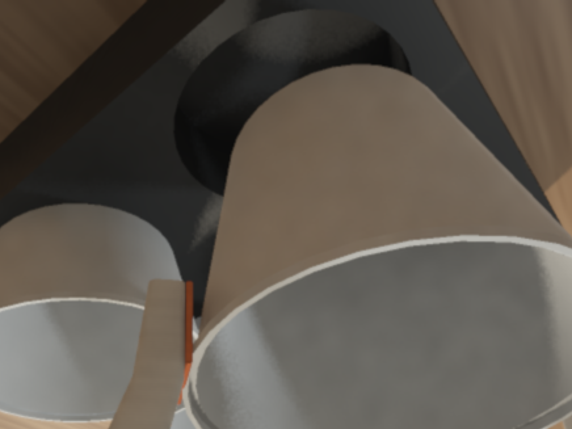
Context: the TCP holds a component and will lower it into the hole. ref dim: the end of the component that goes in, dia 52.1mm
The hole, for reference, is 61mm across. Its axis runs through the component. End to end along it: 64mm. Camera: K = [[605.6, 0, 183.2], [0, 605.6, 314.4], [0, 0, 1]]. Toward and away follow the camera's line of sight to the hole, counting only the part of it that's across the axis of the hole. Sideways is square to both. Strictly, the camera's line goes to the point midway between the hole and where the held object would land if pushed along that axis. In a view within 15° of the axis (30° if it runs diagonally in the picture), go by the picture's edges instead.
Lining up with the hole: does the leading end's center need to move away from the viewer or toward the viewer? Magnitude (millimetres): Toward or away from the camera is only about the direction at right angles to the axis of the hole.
3.5 mm toward
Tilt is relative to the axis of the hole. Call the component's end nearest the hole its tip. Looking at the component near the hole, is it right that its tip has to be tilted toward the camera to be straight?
Yes
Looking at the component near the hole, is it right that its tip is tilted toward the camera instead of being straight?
No
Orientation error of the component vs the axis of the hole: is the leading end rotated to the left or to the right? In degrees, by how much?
1.4° right
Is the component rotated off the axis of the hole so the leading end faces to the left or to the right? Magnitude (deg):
1.4° right
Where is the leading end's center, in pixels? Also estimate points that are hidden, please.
(336, 164)
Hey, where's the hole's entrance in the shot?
(291, 123)
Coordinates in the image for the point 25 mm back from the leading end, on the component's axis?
(355, 236)
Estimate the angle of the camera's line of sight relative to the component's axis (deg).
40.2
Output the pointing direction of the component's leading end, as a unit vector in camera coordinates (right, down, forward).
[-0.01, -0.79, 0.62]
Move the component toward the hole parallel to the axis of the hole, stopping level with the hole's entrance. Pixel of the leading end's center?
(323, 122)
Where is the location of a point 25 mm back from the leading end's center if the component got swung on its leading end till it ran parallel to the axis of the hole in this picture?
(360, 243)
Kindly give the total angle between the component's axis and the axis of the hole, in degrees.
6.7
